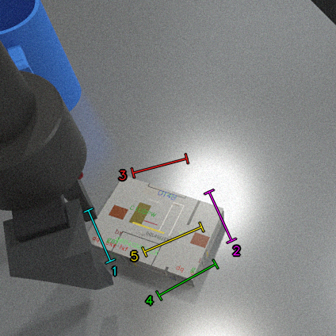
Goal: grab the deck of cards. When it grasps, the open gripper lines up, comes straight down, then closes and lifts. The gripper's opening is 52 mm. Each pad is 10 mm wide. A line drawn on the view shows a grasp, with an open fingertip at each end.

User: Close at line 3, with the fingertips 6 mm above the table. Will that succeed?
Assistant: No
